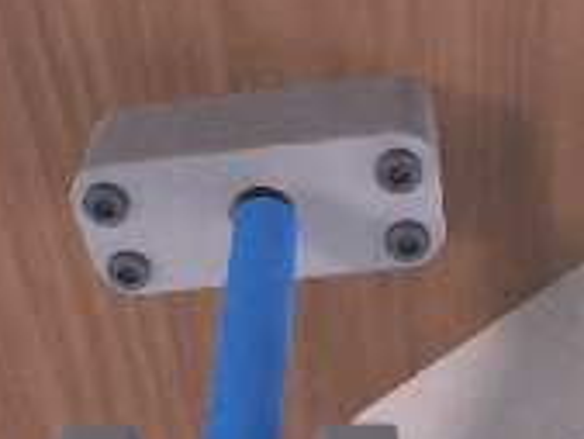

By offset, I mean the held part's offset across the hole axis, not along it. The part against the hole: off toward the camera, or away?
toward the camera
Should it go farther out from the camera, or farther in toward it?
Farther out from the camera, 3 mm.
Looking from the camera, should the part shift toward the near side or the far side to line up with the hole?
Far side
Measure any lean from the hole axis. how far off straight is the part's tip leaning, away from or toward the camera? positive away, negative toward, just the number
-14°
